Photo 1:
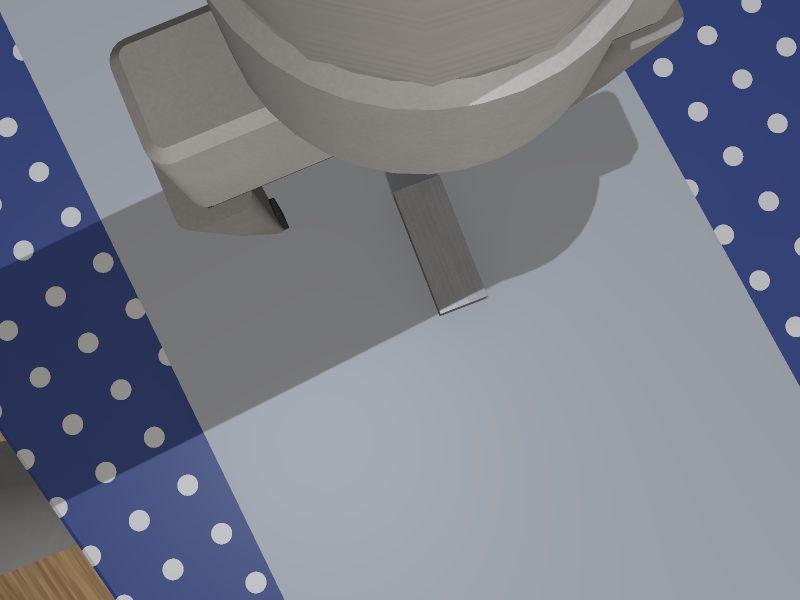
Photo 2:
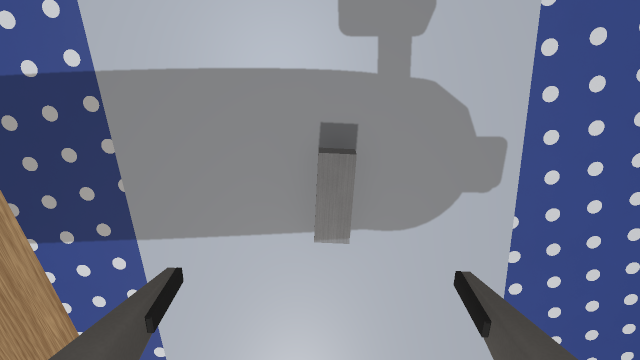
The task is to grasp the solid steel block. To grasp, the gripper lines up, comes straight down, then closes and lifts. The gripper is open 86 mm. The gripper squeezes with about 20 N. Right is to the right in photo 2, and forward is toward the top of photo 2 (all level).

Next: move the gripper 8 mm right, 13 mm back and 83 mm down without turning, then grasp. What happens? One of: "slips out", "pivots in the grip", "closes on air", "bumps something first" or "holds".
closes on air

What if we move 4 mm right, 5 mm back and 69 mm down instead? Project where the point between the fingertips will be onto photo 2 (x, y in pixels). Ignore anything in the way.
(328, 203)

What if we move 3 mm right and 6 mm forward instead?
(329, 258)

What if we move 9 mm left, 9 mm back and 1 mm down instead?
(290, 296)

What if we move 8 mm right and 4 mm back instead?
(344, 285)

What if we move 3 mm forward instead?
(318, 267)

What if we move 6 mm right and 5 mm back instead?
(338, 290)

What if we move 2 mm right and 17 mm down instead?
(323, 247)
